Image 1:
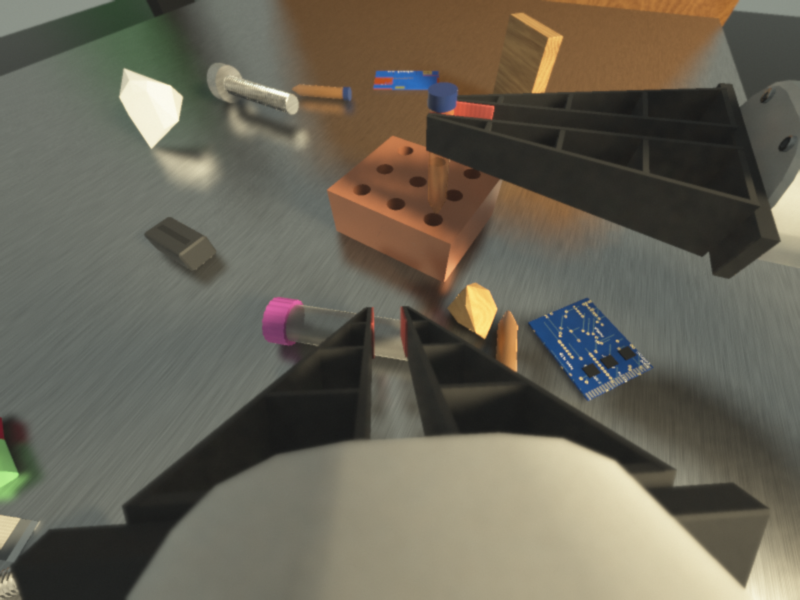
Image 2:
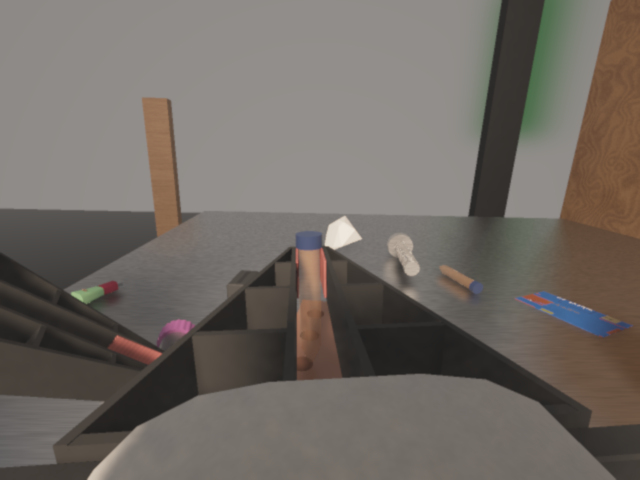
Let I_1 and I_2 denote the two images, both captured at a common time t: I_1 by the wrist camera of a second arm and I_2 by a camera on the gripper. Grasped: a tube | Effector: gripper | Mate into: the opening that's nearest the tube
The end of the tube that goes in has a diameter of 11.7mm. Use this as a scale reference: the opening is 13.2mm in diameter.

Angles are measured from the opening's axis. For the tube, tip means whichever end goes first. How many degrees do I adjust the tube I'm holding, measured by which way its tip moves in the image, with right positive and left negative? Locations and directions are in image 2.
-2°
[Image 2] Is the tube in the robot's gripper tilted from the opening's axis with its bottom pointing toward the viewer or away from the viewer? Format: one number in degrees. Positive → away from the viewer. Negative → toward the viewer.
-2
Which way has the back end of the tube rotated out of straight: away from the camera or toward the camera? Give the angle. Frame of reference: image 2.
Away from the camera, 2°
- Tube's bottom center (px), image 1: (436, 212)
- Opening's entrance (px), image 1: (433, 219)
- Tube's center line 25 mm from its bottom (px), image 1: (437, 180)
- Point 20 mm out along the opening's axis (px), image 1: (435, 194)
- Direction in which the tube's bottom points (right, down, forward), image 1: [0.06, 0.54, 0.84]
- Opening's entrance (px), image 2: (301, 363)
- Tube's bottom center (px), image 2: (311, 360)
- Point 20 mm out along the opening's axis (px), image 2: (302, 332)
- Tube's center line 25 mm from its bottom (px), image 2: (310, 320)
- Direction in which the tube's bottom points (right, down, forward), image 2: [0.01, 0.97, 0.23]
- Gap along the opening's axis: 0.0021 m
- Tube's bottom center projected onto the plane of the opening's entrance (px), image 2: (311, 363)
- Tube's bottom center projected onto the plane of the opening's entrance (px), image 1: (435, 214)
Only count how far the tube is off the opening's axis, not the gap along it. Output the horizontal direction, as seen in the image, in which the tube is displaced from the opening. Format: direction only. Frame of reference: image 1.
right
